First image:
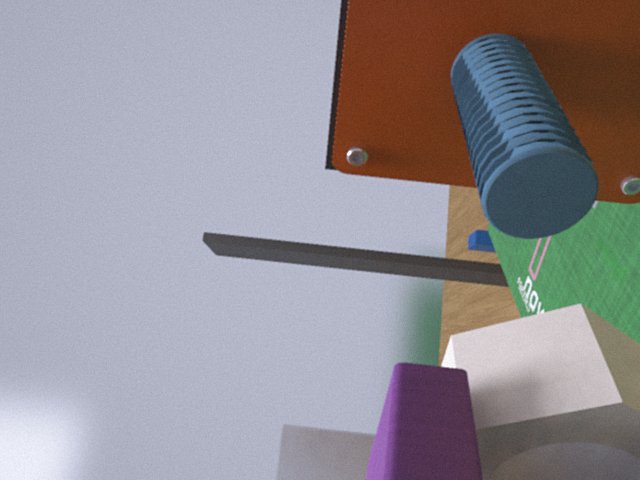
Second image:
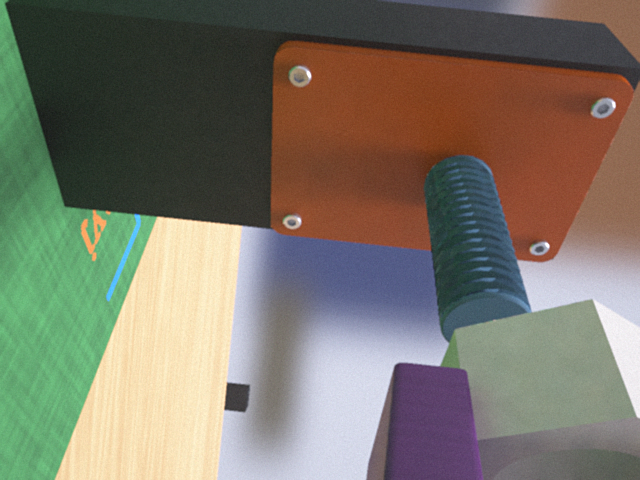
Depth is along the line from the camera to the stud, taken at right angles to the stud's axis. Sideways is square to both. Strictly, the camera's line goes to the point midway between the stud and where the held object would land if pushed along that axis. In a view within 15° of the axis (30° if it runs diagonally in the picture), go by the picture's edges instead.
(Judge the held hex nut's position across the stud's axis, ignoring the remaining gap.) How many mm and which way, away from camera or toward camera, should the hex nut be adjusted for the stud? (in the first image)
13.3 mm toward the camera.
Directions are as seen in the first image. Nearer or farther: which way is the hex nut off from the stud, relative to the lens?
Farther
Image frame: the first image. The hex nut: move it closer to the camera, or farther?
Closer
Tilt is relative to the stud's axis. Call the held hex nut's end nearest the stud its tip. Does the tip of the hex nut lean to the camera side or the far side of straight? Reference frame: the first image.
It leans to the far side, by 4°.
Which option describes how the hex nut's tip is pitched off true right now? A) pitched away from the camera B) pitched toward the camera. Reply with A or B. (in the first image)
A
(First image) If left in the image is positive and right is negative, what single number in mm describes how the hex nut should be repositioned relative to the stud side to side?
-7.5 mm
